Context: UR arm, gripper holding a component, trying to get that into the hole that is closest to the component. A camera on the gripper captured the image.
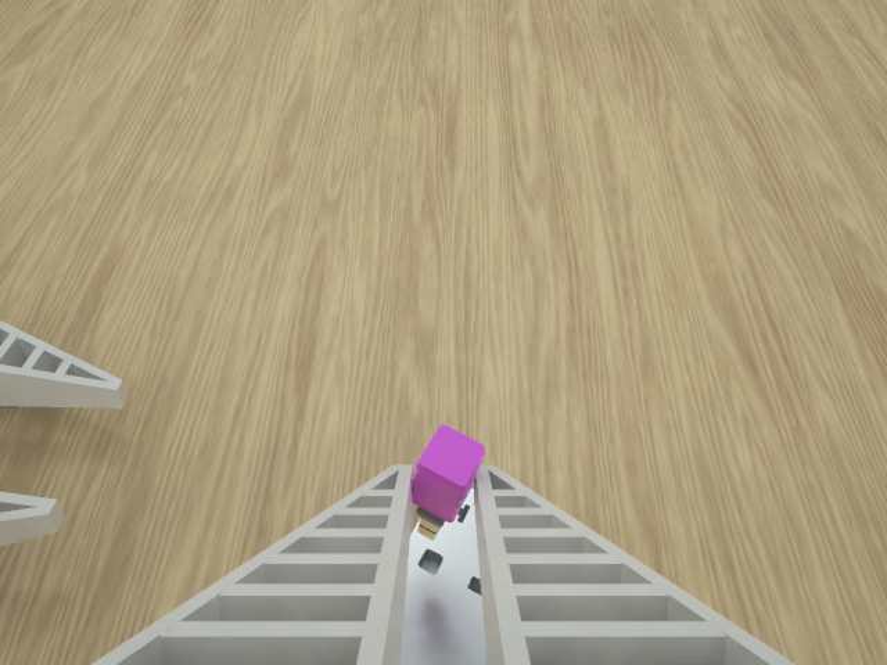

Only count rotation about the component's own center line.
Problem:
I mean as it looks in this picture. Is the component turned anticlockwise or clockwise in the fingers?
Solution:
Clockwise
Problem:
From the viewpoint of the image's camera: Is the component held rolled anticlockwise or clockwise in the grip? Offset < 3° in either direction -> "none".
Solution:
Clockwise
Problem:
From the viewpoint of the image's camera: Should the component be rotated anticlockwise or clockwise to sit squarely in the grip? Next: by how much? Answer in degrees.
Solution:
Anticlockwise, 27°
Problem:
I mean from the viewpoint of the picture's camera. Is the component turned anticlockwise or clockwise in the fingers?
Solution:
Clockwise
